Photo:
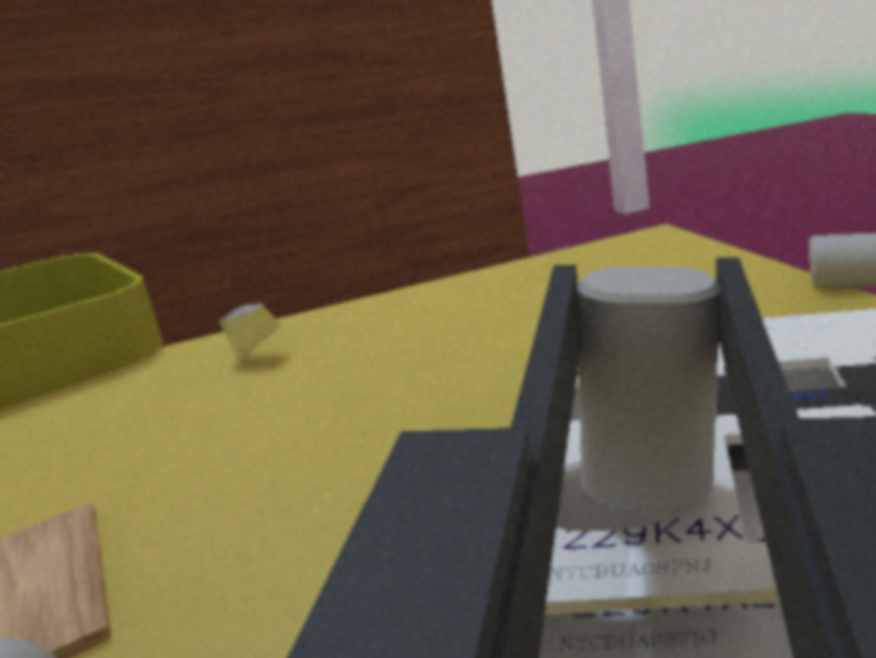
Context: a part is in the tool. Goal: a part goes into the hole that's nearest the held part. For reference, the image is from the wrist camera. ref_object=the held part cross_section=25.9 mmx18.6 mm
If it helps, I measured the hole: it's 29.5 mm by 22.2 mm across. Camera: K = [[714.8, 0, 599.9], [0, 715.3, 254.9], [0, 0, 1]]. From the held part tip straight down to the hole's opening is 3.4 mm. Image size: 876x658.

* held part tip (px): (647, 483)
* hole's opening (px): (610, 490)
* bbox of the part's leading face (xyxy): [587, 461, 707, 509]
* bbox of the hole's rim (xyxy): [538, 458, 682, 528]
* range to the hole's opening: 15.3 cm
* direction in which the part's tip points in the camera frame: [0.01, 0.96, 0.27]
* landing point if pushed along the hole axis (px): (648, 498)
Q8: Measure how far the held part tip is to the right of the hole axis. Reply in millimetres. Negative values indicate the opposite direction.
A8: 7
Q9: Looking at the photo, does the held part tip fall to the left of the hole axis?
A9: no
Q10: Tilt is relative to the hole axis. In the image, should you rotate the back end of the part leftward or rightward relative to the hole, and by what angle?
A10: Leftward, 6°
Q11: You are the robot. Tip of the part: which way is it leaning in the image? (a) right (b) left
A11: b
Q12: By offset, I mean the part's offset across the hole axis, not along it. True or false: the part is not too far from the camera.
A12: True
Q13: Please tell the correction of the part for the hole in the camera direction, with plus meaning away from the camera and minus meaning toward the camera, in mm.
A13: +4 mm
